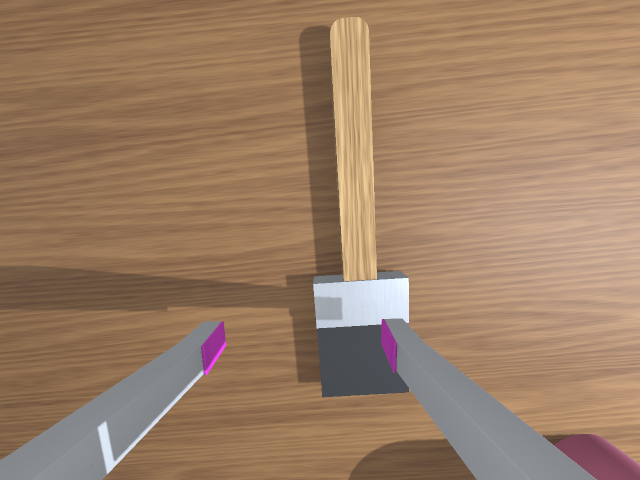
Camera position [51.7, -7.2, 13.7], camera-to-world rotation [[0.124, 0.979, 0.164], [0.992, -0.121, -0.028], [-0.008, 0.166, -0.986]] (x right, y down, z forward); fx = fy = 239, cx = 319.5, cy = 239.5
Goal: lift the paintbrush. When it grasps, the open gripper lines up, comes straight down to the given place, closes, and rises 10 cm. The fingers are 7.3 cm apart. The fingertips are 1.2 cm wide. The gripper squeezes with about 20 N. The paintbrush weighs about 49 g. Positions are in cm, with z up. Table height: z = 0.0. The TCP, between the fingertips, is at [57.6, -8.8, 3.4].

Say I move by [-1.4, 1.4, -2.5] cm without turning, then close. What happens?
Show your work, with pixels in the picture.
Open fingertips: [262, 283] and [392, 281]
Their height above the table: 0.9 cm
Way in: a finger hits the paintbrush at [394, 293].
Answer: A finger hits the paintbrush on the way in.

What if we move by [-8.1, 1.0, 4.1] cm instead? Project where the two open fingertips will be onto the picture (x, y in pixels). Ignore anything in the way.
[136, 115] and [438, 107]

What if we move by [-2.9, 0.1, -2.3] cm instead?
[233, 261] and [368, 259]

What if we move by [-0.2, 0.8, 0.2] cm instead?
[239, 331] and [399, 328]

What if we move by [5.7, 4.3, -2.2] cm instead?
[328, 393] and [452, 391]
